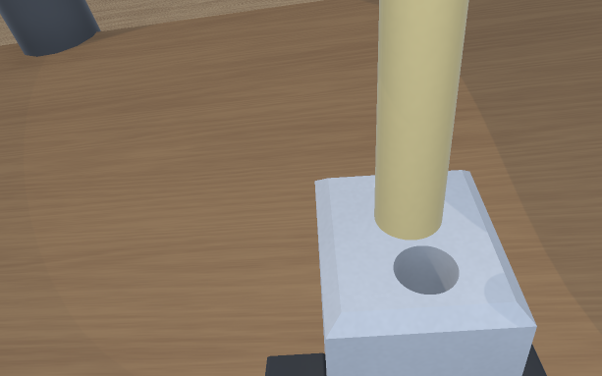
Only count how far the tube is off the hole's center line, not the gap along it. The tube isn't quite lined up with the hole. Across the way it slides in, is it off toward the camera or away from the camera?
toward
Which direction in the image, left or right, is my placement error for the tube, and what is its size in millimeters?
Left, 2.6 mm
